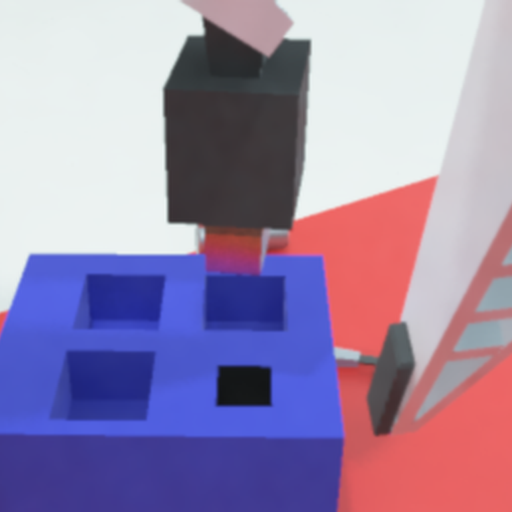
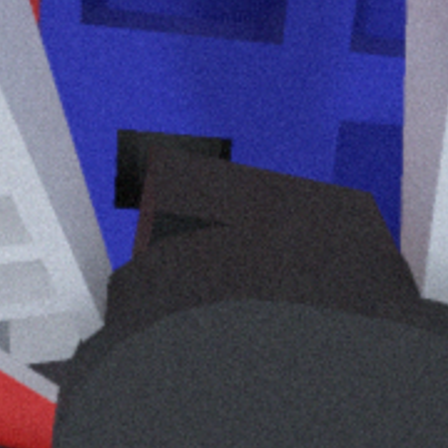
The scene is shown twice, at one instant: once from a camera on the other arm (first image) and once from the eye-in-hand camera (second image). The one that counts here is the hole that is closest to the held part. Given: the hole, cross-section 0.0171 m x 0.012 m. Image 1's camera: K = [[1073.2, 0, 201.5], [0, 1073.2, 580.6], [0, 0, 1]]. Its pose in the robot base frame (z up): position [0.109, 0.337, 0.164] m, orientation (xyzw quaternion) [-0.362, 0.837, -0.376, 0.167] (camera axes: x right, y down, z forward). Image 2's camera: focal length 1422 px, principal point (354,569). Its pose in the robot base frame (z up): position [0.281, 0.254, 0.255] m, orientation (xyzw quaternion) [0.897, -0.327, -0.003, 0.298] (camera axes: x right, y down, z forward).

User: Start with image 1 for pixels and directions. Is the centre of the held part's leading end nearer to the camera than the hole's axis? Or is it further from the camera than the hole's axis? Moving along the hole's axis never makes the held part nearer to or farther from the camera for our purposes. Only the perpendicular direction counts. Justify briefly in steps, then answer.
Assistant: Image 1: tip at (237,255), hole at (244,385)
Image 2: tip at (236,225), hole at (172,173)
Let g be the gap along the axis, d the offset away from image 1's camera, and s the offset to the right in image 1
s ≈ -1.8 mm
In image 1 it looks 26.1 mm out along the axis: 0.86 g + 0.52 d = 26.1
In image 2 it looks 6.5 mm across the axis (right is positive): 0.94 d - 0.33 s = 6.5
Solving: g = 26.5 mm, d = 6.3 mm
Answer: further

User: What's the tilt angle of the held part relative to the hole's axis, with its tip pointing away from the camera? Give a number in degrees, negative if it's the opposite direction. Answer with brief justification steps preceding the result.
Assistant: Tip at (237,255)
30 mm back along its center line: (239,105)
If it were straight, that would be at (240,102)
The difference has a component of 3.0 px nearer to the camera
At about 1.77 px/mm, that's 3.0 / 1.77 = 1.7 mm
Its back end leans asin(1.7 / 30) = 3° that way, so its tip points further from the camera
Answer: 3

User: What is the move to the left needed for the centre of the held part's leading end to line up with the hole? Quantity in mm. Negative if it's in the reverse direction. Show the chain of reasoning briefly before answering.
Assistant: Tip at (237,255), hole at (244,385)
Gap along the axis ≈ 26.8 mm
Pushed straight in, it lands at (236,370)
Its miss has a component of 8.1 px to the left
Scale that way ≈ 4.57 px/mm
Offset = 8.1 / 4.57 = 1.8 mm
Answer: -1.8

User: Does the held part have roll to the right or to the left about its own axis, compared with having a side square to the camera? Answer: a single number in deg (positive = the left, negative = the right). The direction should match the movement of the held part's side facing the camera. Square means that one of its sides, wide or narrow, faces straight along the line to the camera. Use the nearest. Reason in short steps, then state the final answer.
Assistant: Across its tip, its midline runs from (212,253) to (263,257)
Square to the camera, that would run from (212,255) to (264,255)
So it's rolled about 7° to the left
Answer: 7

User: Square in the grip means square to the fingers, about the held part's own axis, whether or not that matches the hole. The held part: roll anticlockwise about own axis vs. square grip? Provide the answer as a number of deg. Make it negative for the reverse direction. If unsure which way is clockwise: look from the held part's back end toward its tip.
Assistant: -20

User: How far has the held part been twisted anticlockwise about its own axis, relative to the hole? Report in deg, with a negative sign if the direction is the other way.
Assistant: -7

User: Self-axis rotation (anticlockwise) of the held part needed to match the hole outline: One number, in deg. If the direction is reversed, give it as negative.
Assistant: 7
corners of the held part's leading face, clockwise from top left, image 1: (217,236), (267,239), (259,275), (206,272)
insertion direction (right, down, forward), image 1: [0.01, 0.75, 0.66]
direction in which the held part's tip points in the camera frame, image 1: [0.01, 0.71, 0.70]
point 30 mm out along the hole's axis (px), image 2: (191,242)
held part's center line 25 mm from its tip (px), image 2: (250,293)
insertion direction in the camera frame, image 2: [-0.19, -0.54, 0.82]
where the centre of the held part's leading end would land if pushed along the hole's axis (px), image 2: (215,165)
